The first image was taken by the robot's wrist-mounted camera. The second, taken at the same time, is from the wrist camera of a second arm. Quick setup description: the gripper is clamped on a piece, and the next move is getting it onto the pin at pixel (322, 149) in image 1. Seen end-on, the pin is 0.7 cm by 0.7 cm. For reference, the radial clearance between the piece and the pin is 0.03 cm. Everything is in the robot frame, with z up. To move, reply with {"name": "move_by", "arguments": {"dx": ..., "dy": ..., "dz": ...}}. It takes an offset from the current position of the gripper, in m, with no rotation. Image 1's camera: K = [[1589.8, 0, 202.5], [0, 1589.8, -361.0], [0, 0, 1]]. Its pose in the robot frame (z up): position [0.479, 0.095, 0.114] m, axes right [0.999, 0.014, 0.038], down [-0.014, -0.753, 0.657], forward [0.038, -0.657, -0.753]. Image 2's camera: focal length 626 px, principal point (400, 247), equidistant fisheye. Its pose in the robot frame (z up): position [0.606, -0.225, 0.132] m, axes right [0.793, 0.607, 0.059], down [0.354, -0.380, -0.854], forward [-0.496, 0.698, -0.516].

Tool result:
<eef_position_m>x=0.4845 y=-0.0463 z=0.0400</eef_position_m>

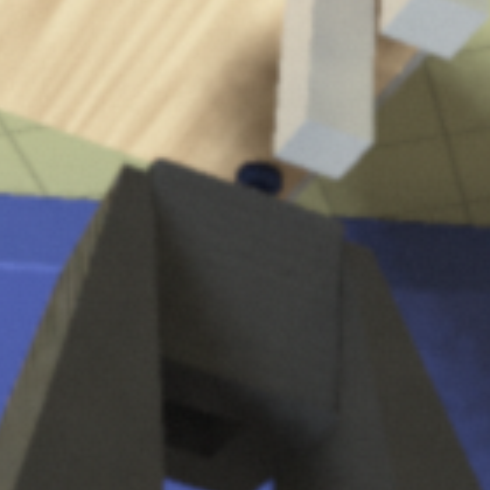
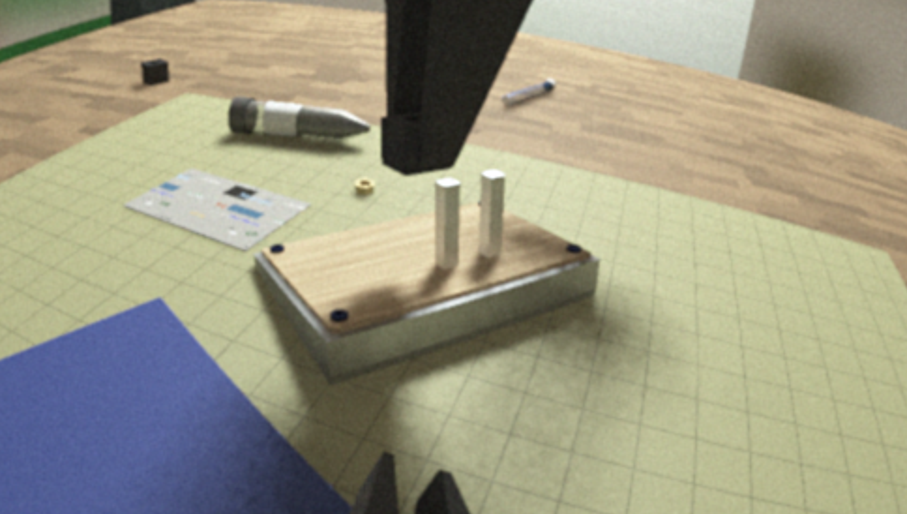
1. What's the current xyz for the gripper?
x=0.4845 y=-0.0463 z=0.0400
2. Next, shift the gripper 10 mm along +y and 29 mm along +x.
{"name": "move_by", "arguments": {"dx": 0.0290, "dy": 0.0100, "dz": 0.0000}}
